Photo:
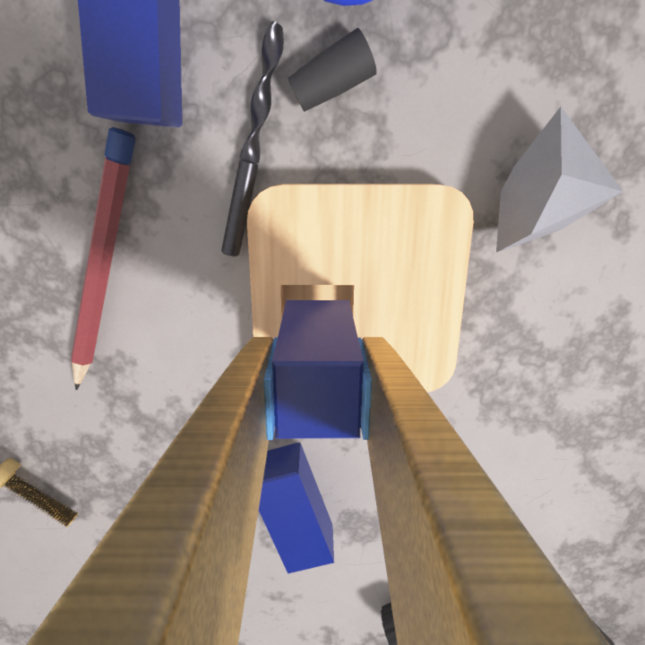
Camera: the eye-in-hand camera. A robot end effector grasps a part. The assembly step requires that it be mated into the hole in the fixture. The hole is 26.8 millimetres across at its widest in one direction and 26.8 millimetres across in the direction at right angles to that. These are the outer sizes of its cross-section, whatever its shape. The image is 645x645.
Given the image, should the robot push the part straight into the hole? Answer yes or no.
Yes. It's lined up and straight, so push it straight in.

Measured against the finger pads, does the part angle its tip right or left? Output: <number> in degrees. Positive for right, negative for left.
0

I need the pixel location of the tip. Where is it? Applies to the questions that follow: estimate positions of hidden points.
(317, 328)

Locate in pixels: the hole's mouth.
(317, 319)

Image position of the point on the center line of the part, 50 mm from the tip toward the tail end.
(317, 397)

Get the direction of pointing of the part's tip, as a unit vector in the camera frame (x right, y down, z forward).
[0.00, -0.35, 0.94]

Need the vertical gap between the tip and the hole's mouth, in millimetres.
7.5 mm

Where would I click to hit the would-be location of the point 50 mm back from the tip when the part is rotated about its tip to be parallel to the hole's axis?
(317, 397)

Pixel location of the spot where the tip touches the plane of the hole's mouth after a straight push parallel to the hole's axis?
(317, 321)

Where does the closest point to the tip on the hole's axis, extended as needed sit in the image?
(317, 326)
